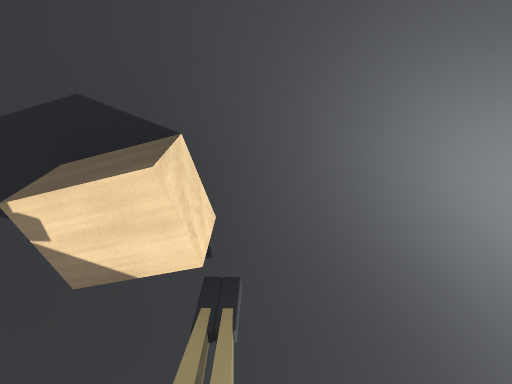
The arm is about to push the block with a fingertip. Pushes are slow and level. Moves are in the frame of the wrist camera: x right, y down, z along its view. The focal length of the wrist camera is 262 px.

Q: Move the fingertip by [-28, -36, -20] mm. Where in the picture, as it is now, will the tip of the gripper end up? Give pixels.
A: [148, 212]

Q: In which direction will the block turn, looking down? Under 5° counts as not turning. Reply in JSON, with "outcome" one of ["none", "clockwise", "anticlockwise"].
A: {"outcome": "anticlockwise"}
